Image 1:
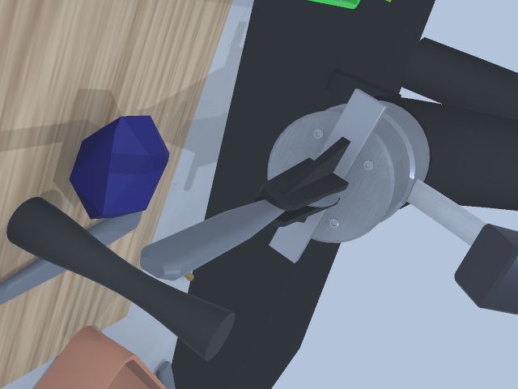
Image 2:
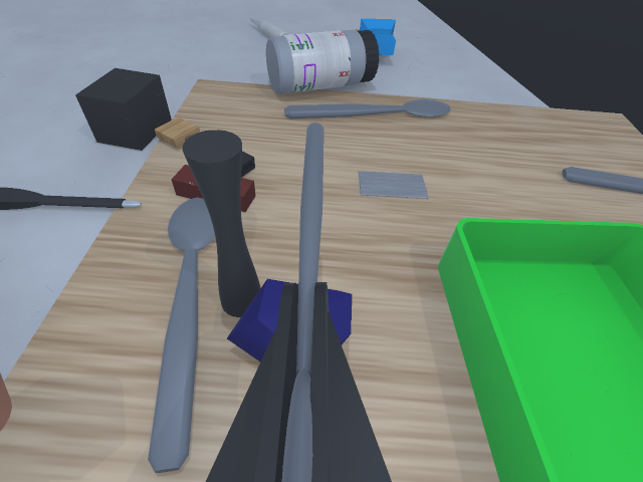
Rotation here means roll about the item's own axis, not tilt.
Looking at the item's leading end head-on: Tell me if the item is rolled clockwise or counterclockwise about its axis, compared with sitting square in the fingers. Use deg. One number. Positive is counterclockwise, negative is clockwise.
7
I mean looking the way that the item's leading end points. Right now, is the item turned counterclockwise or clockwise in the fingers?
clockwise
